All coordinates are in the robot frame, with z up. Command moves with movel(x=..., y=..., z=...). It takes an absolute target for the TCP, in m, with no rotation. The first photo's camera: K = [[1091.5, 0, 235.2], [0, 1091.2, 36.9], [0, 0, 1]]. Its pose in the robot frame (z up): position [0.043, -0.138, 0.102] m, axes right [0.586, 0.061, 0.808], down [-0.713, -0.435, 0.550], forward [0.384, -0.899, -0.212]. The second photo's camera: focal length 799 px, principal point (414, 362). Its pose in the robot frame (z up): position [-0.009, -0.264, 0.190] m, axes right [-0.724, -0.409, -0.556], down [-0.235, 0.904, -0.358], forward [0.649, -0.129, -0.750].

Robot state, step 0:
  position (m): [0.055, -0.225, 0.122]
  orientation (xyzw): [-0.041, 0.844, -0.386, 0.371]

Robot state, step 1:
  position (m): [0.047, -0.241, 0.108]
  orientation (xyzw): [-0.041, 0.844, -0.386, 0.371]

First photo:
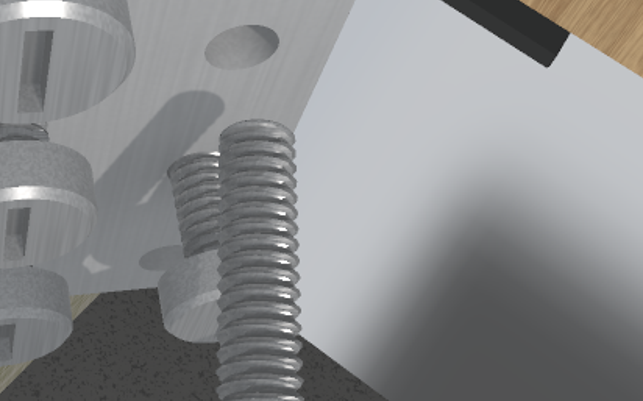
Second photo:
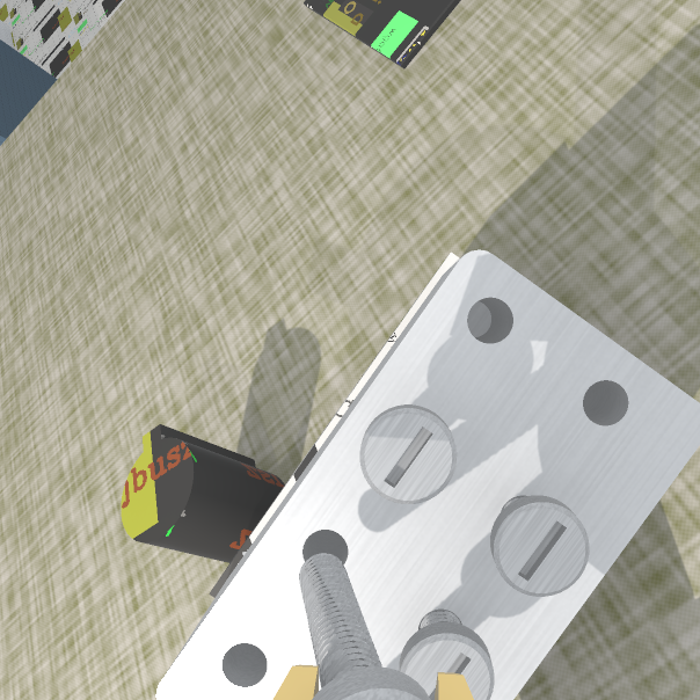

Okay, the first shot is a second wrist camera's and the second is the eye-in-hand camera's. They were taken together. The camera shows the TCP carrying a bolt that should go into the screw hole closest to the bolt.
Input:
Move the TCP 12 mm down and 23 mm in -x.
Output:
movel(x=0.024, y=-0.241, z=0.096)
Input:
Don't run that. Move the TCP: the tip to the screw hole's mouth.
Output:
movel(x=0.055, y=-0.243, z=0.100)
